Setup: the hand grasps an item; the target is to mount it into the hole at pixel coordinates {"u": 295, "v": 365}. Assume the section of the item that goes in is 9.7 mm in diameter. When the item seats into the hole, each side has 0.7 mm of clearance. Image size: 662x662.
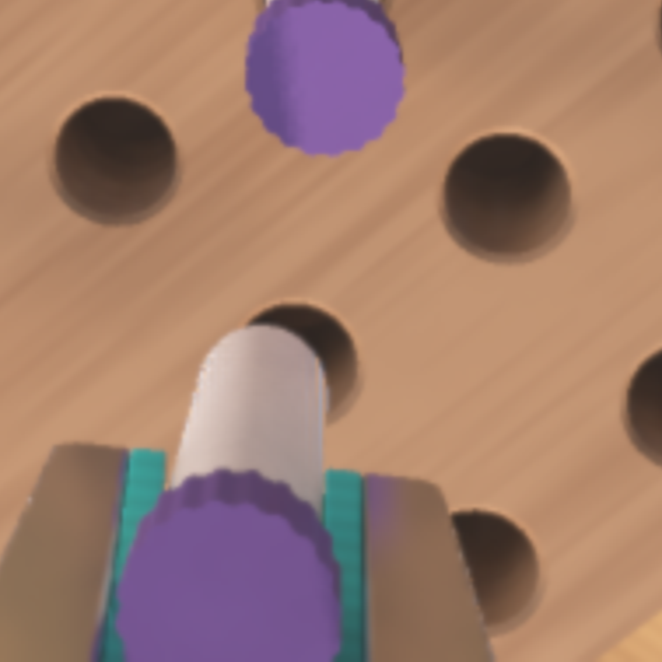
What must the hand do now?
Tilt the item's back end 11 deg farther from the camera, pivoting on its tip. Shift the item 3 mm right and 11 mm farther from the camera. Then guide it straight in.

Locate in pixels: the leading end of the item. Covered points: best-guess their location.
[263, 388]

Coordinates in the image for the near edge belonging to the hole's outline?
[298, 305]

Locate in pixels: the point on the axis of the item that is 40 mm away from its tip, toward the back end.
[235, 567]

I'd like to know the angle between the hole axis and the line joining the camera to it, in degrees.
24 deg

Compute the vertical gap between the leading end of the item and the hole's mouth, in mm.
29 mm

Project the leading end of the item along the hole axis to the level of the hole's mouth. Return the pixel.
[270, 242]
